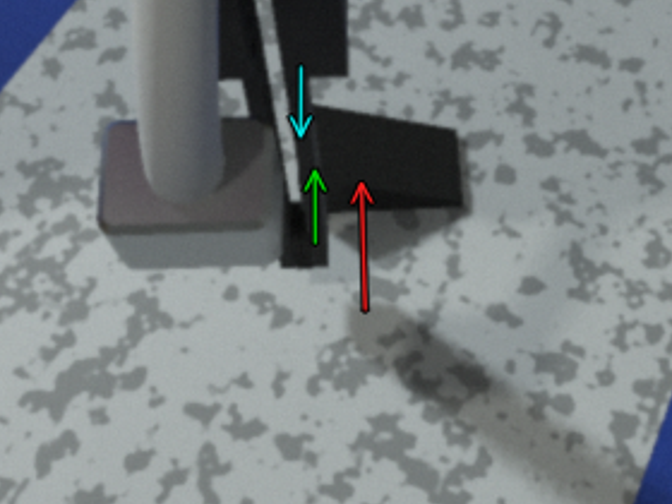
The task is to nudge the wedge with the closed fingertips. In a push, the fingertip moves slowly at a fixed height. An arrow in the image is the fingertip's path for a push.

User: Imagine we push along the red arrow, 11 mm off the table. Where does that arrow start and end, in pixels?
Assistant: From (365, 309) to (361, 183)

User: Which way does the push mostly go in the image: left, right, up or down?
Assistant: up

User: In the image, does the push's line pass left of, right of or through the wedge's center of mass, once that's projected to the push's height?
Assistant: Through it

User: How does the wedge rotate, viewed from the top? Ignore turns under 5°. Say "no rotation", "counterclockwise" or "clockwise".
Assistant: no rotation
